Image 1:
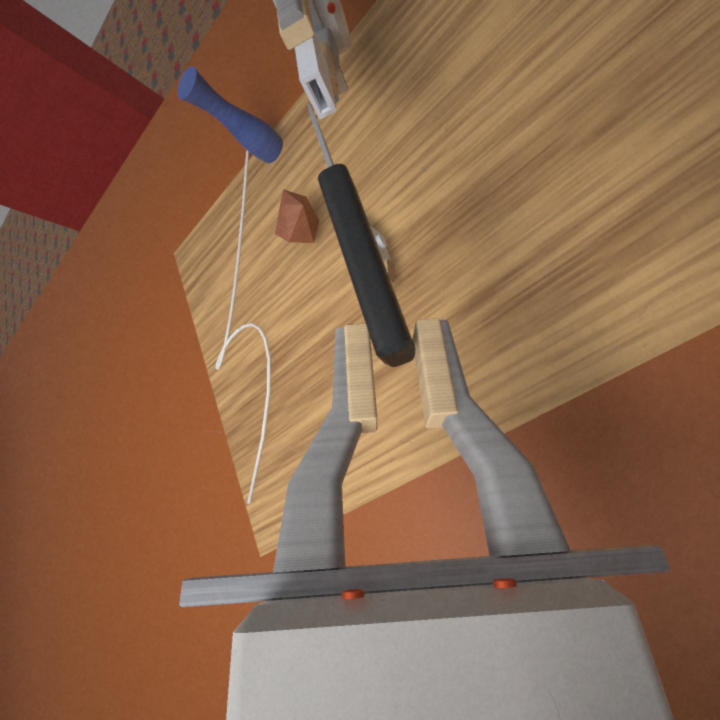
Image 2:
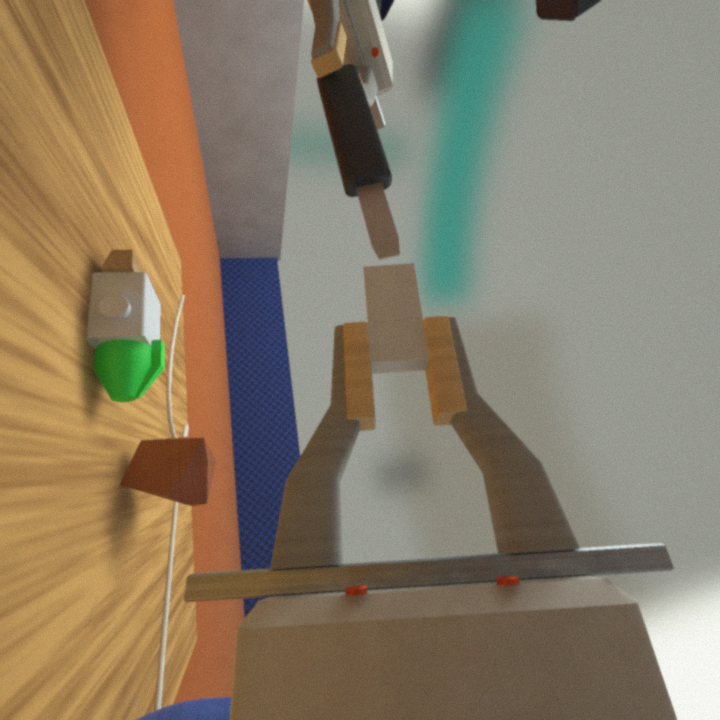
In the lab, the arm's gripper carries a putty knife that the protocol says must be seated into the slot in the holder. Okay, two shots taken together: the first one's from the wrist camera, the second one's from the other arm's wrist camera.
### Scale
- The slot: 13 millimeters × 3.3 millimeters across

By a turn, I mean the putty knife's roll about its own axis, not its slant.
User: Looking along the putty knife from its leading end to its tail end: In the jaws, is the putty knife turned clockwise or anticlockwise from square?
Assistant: clockwise

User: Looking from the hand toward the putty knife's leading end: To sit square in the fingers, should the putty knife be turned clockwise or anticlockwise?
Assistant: clockwise

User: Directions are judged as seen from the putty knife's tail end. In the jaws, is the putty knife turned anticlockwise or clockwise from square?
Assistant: anticlockwise

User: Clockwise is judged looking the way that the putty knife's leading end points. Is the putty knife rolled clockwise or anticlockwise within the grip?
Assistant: anticlockwise
